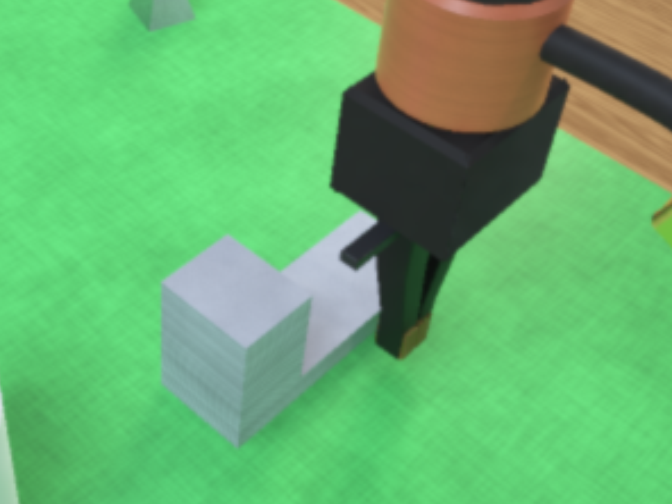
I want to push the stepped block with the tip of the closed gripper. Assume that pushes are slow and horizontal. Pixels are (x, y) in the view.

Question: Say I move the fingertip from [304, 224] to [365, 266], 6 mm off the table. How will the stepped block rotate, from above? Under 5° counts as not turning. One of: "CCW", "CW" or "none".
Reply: CW
